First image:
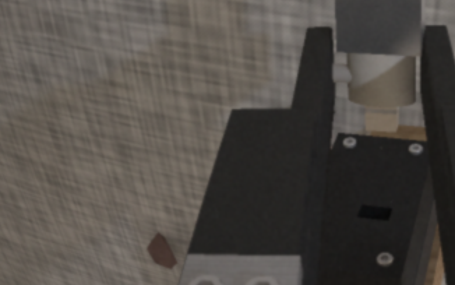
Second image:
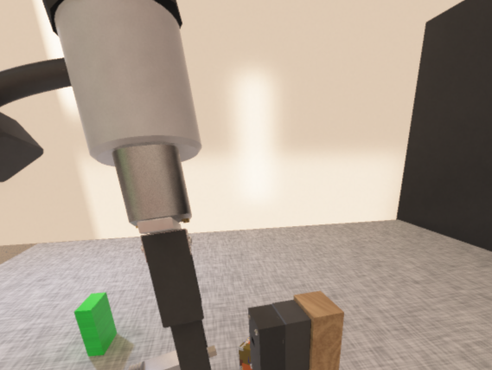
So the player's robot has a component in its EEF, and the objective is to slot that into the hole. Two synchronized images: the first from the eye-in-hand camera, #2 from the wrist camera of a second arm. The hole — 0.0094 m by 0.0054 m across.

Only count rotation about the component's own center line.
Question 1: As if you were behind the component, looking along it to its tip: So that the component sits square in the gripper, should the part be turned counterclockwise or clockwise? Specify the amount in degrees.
counterclockwise, 10°
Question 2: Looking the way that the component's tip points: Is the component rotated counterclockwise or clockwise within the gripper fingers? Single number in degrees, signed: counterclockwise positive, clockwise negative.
-10
